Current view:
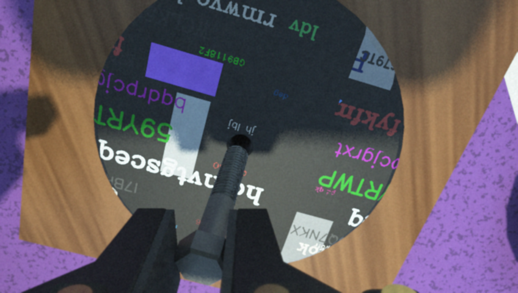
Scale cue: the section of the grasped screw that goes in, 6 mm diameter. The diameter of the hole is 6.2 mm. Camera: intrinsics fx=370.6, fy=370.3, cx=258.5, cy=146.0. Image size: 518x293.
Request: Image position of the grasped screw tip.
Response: [236, 154]
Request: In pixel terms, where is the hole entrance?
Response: [240, 145]
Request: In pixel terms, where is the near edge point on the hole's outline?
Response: [242, 135]
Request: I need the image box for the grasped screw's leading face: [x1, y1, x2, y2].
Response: [225, 145, 247, 163]
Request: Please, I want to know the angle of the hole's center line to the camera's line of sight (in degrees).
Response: 21.7 degrees
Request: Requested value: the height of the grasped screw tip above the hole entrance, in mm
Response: 5 mm
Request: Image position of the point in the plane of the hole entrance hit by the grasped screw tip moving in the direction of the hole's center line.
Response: [238, 147]
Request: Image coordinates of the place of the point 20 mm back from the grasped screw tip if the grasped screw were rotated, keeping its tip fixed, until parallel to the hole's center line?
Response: [229, 191]
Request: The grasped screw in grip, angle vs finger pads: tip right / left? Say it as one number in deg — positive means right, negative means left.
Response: 8.8
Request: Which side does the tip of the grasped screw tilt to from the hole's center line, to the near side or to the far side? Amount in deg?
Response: Near side, 15.5 degrees
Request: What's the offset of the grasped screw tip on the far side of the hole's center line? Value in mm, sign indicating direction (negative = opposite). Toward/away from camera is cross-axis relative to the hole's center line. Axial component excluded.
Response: 1
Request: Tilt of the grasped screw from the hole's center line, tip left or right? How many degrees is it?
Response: Right, 4.3 degrees
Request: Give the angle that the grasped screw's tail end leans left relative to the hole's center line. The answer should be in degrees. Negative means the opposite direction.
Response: 4.3
